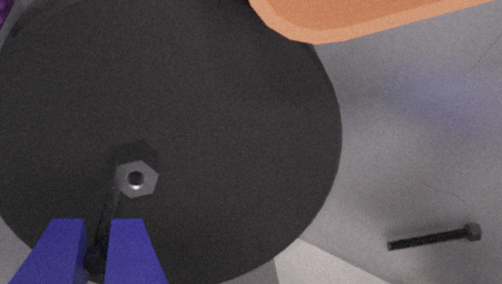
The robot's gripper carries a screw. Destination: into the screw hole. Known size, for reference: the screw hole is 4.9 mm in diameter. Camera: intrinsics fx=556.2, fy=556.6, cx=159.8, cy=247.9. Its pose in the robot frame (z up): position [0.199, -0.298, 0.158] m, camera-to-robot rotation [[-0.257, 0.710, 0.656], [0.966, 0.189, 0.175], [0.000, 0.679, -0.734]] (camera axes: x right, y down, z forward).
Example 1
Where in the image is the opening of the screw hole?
(135, 179)
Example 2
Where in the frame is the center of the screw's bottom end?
(113, 193)
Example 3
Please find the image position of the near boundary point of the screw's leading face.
(114, 187)
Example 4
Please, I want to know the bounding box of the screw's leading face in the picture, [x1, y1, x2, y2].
[106, 187, 120, 199]
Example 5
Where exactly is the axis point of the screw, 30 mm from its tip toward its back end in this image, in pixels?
(97, 260)
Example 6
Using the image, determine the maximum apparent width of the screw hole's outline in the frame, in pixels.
18 px
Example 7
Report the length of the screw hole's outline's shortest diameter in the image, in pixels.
15 px
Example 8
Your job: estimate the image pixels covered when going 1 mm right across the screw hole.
3.7
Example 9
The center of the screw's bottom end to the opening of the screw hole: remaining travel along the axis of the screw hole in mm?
1 mm
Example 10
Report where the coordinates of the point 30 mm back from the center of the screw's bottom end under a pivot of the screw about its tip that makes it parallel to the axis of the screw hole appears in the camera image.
(105, 270)
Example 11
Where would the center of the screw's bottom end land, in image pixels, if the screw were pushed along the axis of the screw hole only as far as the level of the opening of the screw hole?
(114, 190)
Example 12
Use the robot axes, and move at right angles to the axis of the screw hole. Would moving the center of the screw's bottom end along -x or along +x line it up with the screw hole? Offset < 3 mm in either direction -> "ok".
-x
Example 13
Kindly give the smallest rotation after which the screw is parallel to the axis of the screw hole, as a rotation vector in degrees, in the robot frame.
[-5, 5, 0]
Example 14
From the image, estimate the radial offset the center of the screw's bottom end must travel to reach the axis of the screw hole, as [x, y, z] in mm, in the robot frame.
[-5.0, 5.0, 0.0]
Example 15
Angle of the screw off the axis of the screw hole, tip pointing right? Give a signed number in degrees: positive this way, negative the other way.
4
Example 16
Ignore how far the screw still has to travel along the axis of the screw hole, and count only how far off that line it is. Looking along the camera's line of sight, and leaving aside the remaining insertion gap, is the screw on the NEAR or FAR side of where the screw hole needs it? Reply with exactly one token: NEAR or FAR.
FAR
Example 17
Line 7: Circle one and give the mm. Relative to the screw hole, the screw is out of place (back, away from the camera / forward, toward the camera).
Back, away from the camera, 4 mm
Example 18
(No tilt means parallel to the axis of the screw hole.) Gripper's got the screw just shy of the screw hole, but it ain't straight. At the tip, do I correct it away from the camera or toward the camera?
Toward
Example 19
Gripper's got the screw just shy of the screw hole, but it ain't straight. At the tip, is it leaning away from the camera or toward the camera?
Away
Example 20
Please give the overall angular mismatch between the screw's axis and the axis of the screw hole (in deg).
7°
